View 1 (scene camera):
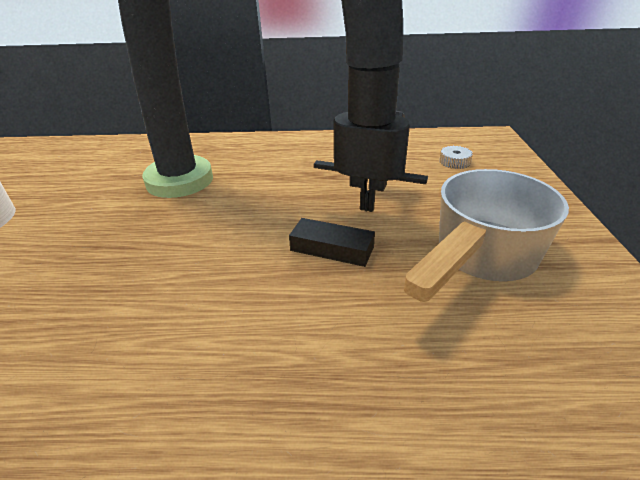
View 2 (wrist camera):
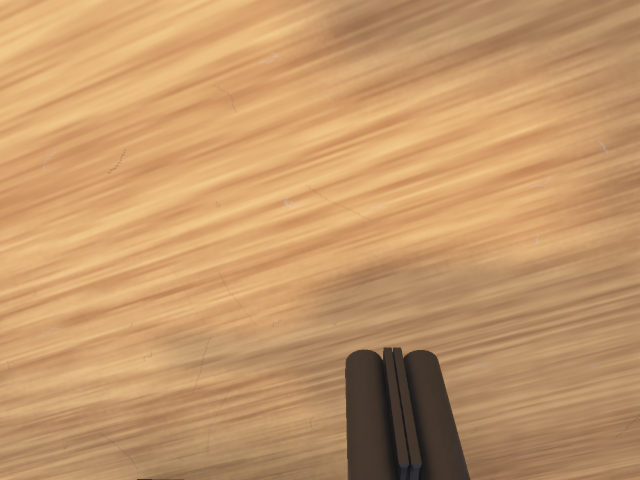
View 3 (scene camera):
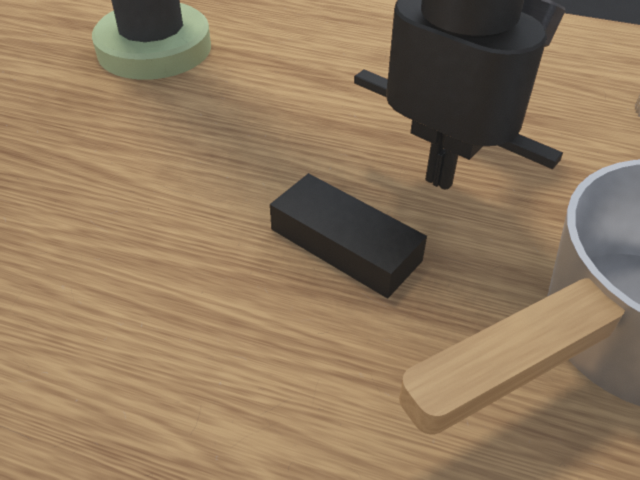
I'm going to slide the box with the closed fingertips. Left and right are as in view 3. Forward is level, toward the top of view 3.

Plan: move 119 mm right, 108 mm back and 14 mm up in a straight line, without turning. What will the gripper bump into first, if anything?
The pan
